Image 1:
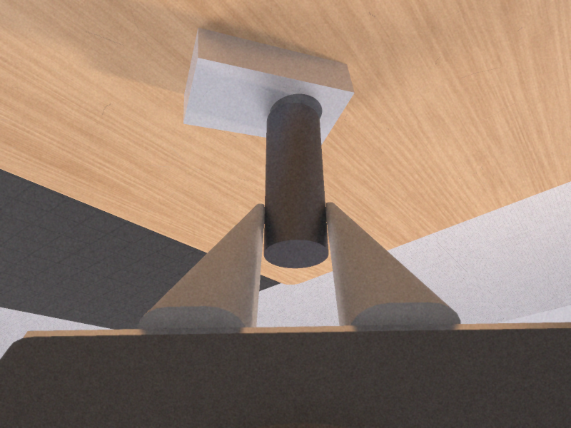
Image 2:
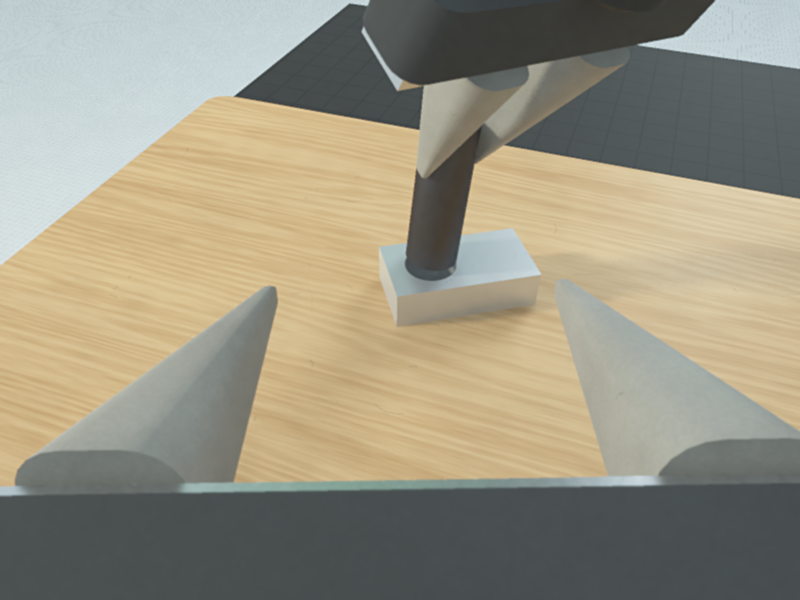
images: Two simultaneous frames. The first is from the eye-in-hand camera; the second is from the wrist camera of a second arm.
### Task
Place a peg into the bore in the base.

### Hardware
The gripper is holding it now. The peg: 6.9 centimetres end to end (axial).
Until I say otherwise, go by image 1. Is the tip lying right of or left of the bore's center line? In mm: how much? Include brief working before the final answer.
Tip at (293, 122), bore at (295, 114)
Gap along the axis ≈ 3.5 mm
Pushed straight in, it lands at (292, 117)
Its miss has a component of 3.7 px left
Scale that way ≈ 2.12 px/mm
Offset = 3.7 / 2.12 = 1.7 mm
Answer: left, 1.7 mm

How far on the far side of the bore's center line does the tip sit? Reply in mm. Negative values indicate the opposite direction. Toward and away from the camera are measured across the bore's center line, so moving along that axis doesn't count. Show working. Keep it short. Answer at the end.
Image 1: tip at (293, 122), bore at (295, 114)
Image 2: tip at (431, 255), bore at (430, 263)
Let g be the gap along the axis, d the offset away from image 1's camera, and s the offset to the right in image 1
s ≈ -1.7 mm
In image 1 it looks 3.6 mm out along the axis: 0.72 g + 0.7 d = 3.6
In image 2 it looks 0.1 mm across the axis (right is positive): -0.71 d - 0.7 s = 0.1
Solving: g = 3.5 mm, d = 1.5 mm
Answer: 1.5

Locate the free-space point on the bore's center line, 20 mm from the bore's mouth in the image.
(300, 146)

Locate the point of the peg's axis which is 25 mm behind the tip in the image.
(294, 164)

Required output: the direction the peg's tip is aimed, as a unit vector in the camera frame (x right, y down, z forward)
[-0.01, -0.85, 0.52]

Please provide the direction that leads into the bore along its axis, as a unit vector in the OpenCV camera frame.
[-0.10, -0.85, 0.52]

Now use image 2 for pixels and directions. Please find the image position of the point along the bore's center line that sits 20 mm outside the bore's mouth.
(432, 230)

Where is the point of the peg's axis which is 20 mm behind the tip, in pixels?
(436, 220)

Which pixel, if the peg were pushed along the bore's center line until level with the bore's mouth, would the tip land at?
(431, 260)
